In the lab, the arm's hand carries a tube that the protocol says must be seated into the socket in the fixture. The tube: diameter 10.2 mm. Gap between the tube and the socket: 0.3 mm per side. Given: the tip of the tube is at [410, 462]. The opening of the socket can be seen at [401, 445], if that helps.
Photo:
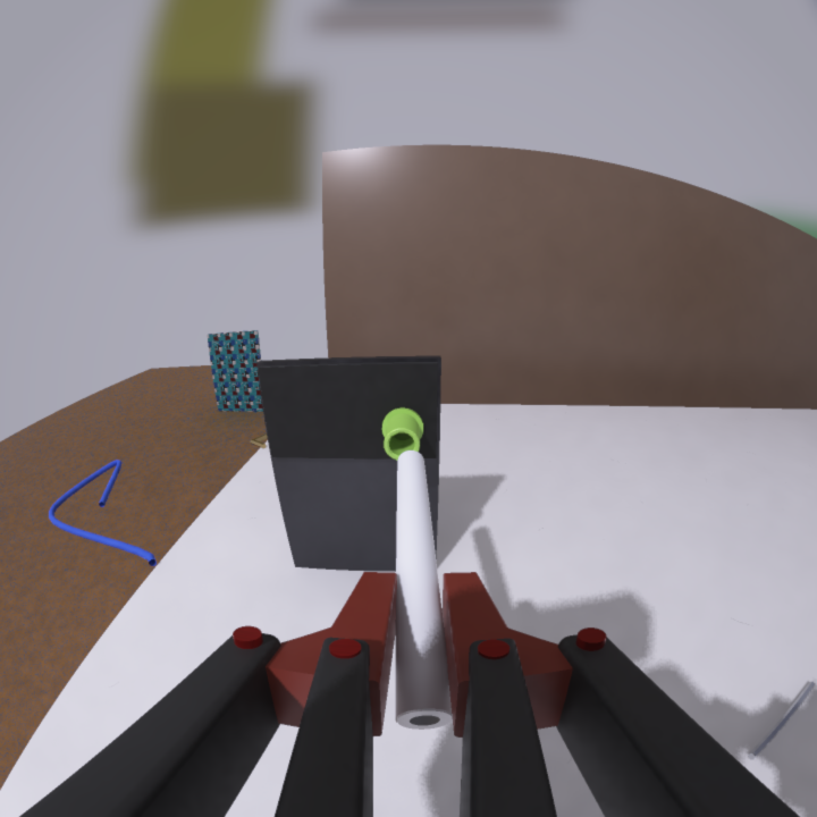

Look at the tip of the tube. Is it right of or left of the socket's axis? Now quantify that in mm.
4 mm right

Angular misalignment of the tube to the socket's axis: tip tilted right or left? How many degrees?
2° left

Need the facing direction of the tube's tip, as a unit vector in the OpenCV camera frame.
[-0.02, -0.34, 0.94]

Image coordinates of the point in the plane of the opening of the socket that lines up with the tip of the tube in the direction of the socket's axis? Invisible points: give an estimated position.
[410, 445]

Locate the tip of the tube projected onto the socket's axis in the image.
[400, 462]
